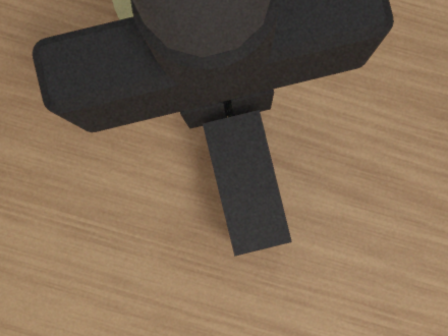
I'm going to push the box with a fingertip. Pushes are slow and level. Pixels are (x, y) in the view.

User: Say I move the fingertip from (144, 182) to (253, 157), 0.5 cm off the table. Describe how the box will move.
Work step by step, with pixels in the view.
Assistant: In the view, it goes mostly right.
The center of mass is at (247, 187).
The push's line passes above the center of mass.
Pushing right, above the center of mass, turns it clockwise.
Answer: It slides, and turns clockwise by about 60° (seen from above).
